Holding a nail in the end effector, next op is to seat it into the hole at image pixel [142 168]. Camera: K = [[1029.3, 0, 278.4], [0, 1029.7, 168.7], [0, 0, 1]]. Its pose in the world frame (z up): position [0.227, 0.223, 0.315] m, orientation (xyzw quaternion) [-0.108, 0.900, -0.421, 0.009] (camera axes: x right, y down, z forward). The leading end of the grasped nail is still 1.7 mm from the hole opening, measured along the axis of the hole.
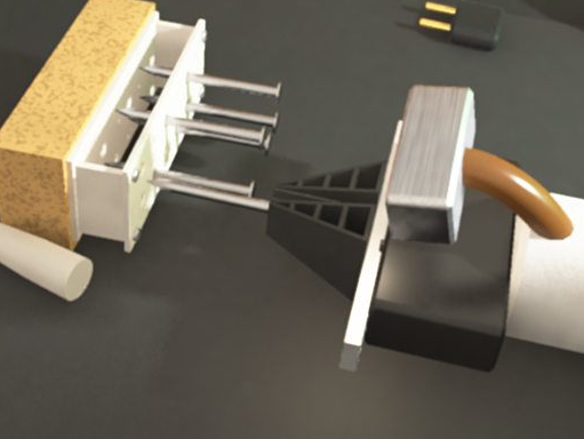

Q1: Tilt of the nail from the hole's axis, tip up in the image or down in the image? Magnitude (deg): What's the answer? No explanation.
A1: 1° up
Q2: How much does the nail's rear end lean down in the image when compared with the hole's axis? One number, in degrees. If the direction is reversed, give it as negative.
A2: 1
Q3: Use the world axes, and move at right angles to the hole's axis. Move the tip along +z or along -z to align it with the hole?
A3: +z
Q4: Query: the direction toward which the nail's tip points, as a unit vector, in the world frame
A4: [1.00, -0.03, 0.00]
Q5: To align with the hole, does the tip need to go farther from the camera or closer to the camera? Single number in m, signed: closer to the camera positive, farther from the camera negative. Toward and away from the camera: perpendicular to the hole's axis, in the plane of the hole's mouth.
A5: 0.004
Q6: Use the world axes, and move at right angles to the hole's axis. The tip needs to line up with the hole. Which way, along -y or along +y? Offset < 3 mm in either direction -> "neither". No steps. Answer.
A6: neither
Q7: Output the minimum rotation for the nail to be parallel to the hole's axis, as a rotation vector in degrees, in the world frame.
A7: [0, 0, 2]
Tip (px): (146, 180)
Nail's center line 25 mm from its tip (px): (204, 193)
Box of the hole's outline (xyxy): [140, 161, 144, 175]
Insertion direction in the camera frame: [-0.98, -0.19, 0.11]
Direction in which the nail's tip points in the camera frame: [-0.97, -0.20, 0.13]
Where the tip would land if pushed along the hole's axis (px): (142, 180)
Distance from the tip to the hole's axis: 0.006 m
